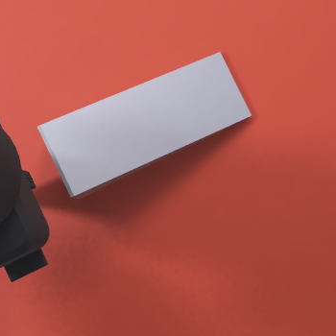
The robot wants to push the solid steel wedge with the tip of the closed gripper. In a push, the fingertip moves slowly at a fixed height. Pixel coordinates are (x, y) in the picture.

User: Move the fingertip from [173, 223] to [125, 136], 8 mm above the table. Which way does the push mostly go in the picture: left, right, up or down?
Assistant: up

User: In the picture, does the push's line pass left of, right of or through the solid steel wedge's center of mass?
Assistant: Through it

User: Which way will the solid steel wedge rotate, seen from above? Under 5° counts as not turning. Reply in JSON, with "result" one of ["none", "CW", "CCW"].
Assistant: {"result": "none"}
